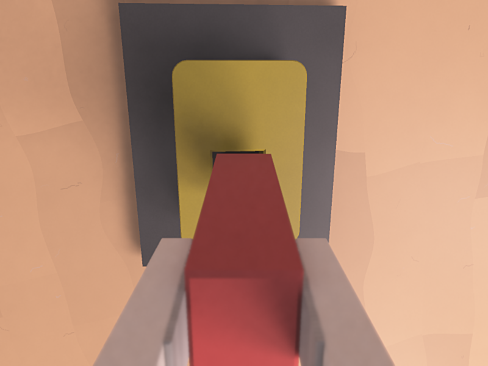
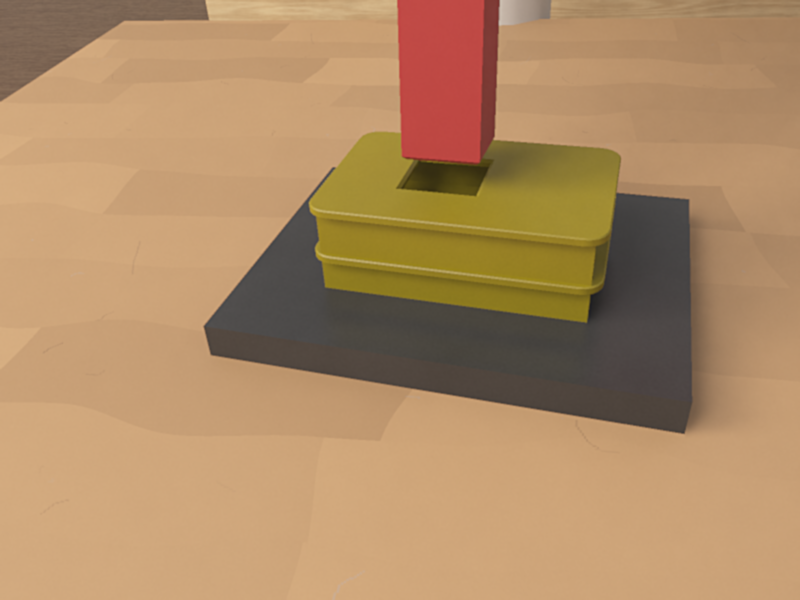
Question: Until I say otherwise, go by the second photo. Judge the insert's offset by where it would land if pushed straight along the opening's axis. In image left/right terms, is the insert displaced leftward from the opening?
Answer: No
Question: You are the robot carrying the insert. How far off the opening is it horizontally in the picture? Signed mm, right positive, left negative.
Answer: +1.1 mm
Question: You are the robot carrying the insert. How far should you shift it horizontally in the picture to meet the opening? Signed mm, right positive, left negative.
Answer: -1.1 mm
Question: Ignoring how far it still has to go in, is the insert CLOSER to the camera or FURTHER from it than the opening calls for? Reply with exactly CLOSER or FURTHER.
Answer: CLOSER
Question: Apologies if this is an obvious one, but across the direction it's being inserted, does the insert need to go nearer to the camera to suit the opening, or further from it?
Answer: further
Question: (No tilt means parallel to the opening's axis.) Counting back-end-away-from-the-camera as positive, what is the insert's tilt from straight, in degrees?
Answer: 5 degrees
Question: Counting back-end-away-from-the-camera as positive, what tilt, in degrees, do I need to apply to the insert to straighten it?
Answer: -5 degrees
